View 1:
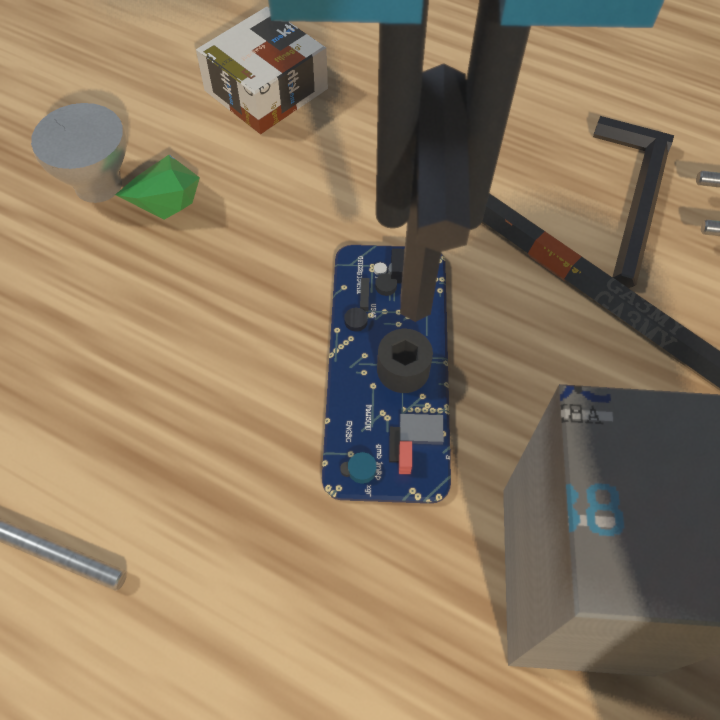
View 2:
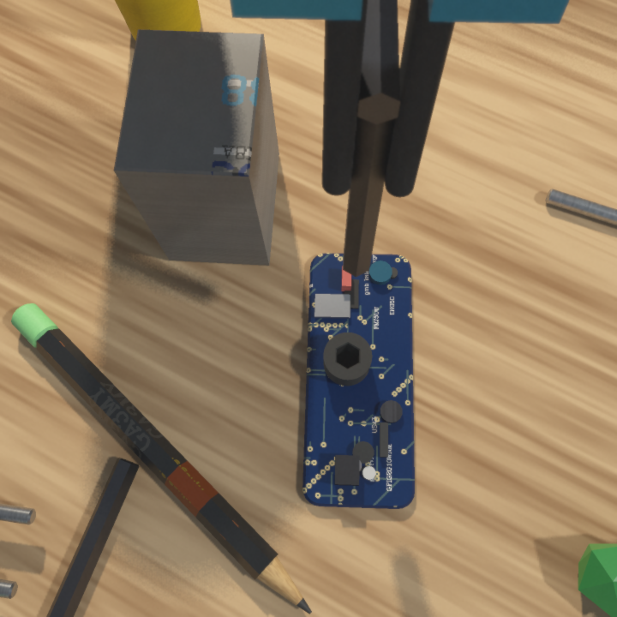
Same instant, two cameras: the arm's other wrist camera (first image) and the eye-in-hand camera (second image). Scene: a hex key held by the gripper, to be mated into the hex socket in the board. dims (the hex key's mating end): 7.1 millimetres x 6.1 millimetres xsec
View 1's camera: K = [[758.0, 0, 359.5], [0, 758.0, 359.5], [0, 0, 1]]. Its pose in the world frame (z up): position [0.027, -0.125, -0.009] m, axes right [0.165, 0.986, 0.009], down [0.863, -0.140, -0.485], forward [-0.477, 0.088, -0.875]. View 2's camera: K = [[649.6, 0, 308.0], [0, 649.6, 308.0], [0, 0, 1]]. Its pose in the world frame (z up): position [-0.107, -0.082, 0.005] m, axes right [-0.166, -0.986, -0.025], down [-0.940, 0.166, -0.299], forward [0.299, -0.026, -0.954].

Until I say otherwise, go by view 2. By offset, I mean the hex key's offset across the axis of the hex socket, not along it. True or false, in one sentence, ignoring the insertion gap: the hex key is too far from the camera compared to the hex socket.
True, it is too far from the camera.
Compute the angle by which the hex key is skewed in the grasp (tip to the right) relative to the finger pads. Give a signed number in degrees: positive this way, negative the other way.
0
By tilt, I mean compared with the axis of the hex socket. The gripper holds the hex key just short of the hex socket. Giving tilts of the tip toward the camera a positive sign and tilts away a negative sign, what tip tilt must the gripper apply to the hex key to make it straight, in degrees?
-6°
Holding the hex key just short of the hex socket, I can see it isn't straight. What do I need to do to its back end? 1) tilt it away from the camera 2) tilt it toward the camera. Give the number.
2
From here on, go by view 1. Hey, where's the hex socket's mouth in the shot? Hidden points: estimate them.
[405, 352]
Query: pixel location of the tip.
[415, 307]
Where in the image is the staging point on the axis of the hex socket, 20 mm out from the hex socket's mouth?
[410, 309]
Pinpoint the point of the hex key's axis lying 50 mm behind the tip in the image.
[436, 145]
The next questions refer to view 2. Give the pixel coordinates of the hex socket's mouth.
[347, 355]
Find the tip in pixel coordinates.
[355, 264]
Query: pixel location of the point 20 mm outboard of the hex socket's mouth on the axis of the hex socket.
[350, 338]
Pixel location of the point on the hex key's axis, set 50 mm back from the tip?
[373, 126]
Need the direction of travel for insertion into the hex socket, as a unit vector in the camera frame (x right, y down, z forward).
[0.03, 0.30, 0.95]
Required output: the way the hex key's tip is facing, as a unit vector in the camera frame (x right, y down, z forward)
[0.01, 0.39, 0.92]
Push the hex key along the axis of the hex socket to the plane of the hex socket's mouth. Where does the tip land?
[349, 314]
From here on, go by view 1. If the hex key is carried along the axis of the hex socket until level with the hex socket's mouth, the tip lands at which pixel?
[403, 395]
